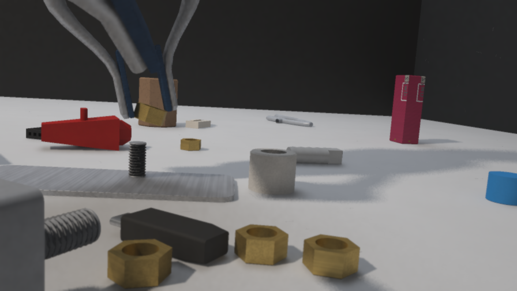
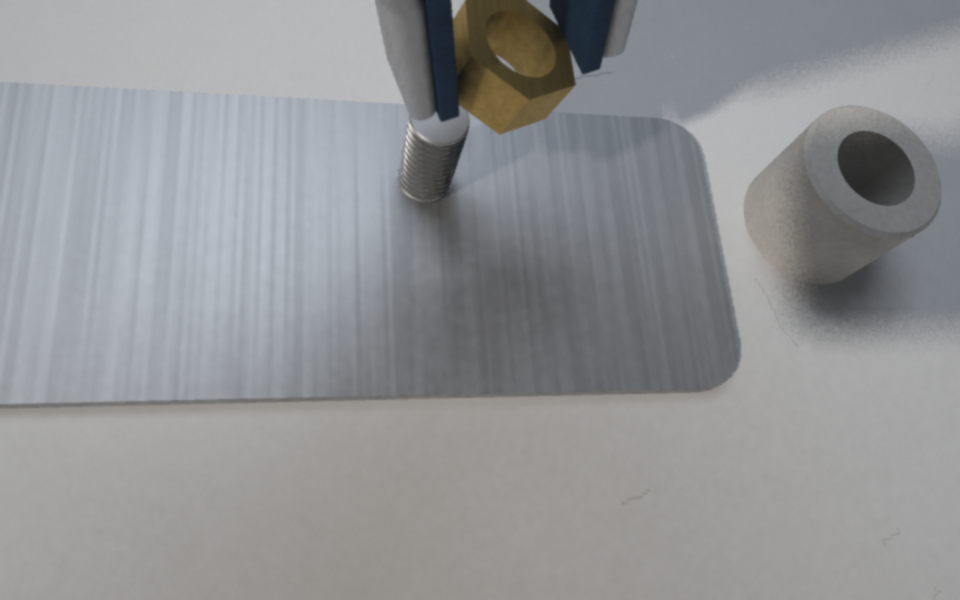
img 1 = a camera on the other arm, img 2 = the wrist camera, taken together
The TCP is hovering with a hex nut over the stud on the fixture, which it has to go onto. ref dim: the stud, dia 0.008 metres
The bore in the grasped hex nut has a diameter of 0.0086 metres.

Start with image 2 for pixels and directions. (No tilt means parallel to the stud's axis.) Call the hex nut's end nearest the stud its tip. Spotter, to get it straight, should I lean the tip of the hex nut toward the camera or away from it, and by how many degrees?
Away from the camera, 8°
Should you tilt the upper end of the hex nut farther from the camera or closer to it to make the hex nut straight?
closer
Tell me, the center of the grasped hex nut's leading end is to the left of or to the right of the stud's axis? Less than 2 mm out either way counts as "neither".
Right
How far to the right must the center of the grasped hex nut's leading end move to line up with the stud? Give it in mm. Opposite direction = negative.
-4.7
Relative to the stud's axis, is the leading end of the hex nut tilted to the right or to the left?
Left
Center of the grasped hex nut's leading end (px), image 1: (147, 121)
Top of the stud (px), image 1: (137, 142)
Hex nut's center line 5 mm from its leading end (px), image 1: (151, 110)
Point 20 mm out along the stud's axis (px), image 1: (138, 98)
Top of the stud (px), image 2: (439, 117)
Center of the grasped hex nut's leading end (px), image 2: (491, 82)
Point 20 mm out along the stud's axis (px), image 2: (468, 6)
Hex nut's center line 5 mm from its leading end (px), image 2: (513, 54)
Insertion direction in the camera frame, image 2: [-0.19, 0.35, 0.92]
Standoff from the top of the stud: 10.0 mm
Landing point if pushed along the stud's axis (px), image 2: (475, 130)
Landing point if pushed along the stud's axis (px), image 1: (147, 143)
